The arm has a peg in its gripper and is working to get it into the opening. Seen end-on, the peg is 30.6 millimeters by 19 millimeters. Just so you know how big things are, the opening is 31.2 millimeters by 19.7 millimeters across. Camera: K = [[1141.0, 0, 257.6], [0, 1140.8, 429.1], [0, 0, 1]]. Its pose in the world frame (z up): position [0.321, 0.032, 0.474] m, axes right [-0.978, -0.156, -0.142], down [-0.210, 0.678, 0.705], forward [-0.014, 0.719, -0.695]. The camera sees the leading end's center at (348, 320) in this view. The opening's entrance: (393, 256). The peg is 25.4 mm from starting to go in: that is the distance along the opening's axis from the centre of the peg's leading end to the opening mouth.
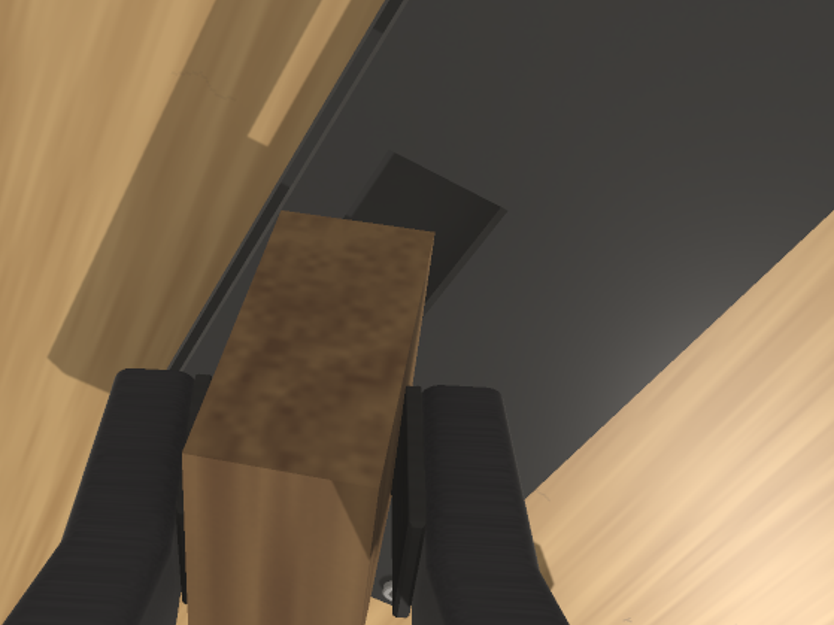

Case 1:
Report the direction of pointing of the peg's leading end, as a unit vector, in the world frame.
[-0.09, 0.03, -1.00]

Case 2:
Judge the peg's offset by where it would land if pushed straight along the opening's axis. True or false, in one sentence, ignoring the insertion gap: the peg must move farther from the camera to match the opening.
True, it must move farther from the camera.

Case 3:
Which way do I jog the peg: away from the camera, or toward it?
away

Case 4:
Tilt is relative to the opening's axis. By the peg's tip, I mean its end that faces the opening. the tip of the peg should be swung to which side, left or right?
left

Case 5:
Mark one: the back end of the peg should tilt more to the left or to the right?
right

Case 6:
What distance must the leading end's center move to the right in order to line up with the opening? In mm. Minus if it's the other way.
5

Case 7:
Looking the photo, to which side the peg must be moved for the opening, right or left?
Right

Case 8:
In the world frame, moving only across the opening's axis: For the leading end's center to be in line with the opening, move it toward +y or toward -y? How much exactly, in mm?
7 mm +y

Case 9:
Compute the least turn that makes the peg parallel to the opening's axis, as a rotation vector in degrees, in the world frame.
[-2, -5, 0]

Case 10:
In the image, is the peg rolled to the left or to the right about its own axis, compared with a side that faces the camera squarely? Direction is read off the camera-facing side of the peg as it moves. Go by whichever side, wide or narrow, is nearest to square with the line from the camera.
Left

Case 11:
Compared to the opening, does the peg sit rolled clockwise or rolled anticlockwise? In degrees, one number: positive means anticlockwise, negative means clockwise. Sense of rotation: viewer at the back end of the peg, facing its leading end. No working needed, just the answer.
24.8

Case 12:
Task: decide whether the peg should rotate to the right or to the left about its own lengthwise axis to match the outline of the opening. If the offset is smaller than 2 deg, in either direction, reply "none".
Right

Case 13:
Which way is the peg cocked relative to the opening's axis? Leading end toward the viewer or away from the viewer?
Away

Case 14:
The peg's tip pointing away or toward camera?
away
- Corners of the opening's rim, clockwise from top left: (388, 149), (508, 210), (397, 349), (289, 298)
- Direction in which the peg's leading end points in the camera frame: [0.23, -0.66, 0.71]
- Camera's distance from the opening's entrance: 17.6 cm
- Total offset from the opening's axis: 9 mm
